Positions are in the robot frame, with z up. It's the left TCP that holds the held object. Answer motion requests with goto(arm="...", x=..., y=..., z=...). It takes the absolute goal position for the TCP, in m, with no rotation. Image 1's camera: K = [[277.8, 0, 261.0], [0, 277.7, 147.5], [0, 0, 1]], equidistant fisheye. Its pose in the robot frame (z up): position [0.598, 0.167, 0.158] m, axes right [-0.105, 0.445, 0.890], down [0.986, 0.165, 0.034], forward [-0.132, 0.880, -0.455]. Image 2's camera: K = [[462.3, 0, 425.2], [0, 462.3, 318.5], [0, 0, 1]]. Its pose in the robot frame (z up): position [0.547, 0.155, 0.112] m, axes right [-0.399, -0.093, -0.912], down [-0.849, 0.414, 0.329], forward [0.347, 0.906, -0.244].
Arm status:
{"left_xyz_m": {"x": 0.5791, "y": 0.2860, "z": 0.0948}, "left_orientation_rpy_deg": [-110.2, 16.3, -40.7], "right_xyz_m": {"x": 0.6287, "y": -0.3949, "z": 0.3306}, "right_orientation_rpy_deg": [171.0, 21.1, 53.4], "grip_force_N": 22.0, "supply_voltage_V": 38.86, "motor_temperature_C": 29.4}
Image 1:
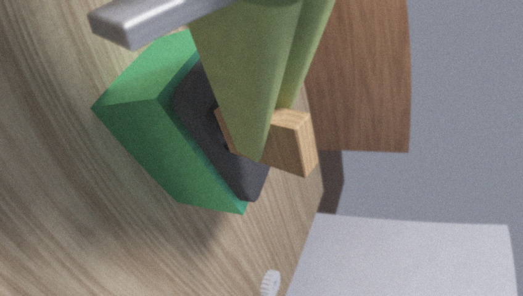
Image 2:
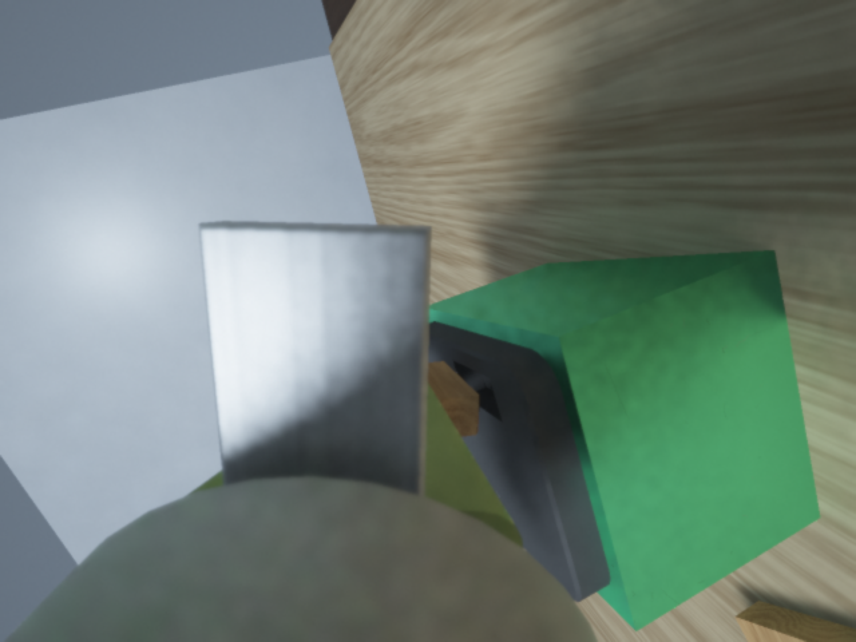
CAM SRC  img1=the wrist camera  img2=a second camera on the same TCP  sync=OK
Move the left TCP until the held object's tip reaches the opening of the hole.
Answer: goto(arm="left", x=0.5792, y=0.2860, z=0.0901)
